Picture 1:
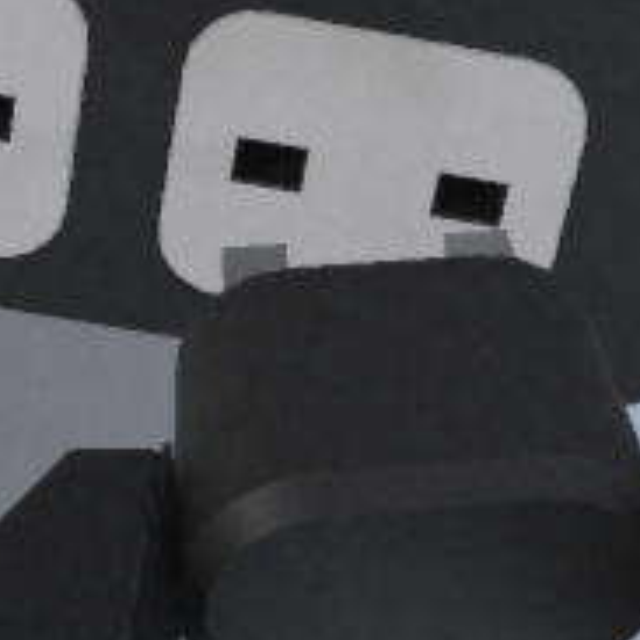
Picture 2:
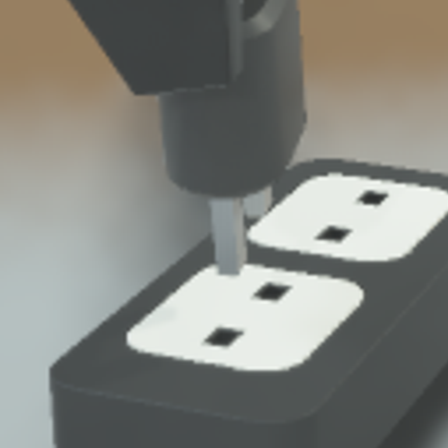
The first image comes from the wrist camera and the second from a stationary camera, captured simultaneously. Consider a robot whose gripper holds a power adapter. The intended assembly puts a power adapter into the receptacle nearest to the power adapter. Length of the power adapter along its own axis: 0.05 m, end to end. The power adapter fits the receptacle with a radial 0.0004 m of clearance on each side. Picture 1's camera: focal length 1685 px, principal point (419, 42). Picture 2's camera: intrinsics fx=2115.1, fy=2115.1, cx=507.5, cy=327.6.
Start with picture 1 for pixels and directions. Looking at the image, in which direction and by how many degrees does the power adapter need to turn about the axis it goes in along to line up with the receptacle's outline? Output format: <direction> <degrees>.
clockwise 11

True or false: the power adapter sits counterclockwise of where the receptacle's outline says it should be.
True.

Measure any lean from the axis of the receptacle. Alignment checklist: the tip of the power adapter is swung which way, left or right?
left
